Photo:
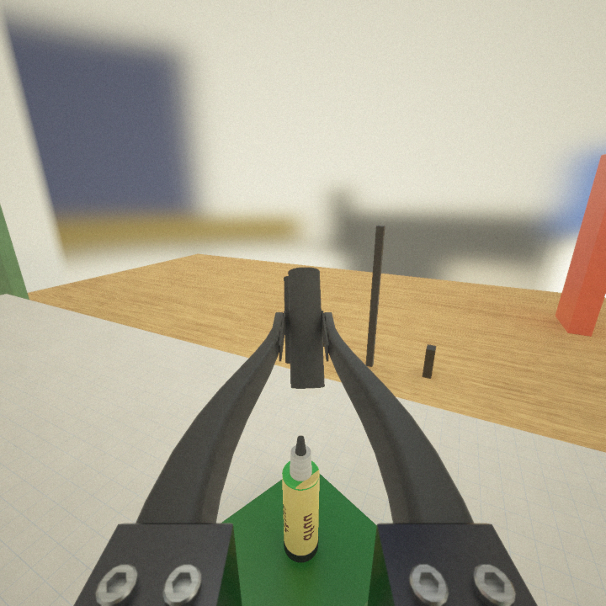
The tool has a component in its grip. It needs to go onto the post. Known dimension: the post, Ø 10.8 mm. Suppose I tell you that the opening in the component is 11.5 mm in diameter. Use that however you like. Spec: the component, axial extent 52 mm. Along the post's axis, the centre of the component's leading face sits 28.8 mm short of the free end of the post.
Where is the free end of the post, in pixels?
(300, 437)
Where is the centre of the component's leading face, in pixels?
(307, 387)
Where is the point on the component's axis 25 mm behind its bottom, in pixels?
(305, 330)
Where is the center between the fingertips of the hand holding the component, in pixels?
(303, 317)
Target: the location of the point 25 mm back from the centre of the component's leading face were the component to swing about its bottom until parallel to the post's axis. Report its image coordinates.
(308, 335)
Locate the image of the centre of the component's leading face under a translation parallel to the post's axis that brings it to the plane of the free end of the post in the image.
(307, 440)
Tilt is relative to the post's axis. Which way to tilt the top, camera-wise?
Toward the camera.
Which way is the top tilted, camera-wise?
Away from the camera.
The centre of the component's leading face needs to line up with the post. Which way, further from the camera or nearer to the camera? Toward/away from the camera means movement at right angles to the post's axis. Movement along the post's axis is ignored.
Further
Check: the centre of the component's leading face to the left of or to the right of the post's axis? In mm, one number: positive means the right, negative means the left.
3.1
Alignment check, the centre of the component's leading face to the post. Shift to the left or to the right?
Left
